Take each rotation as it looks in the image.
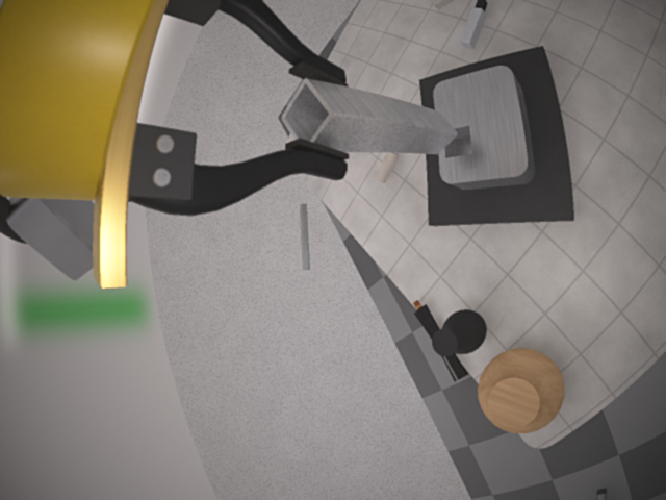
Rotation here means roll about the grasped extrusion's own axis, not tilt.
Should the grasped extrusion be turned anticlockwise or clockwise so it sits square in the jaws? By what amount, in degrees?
30 deg clockwise
